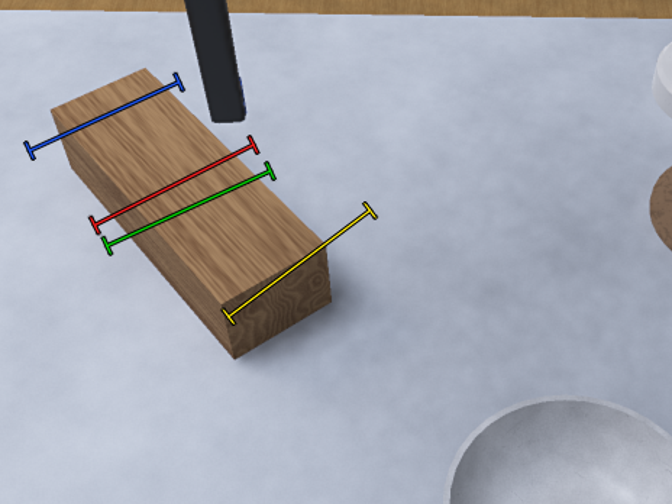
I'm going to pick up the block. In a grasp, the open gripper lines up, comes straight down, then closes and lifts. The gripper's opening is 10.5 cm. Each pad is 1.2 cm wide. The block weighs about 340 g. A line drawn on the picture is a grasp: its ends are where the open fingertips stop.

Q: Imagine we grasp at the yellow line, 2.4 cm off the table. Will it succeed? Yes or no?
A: No
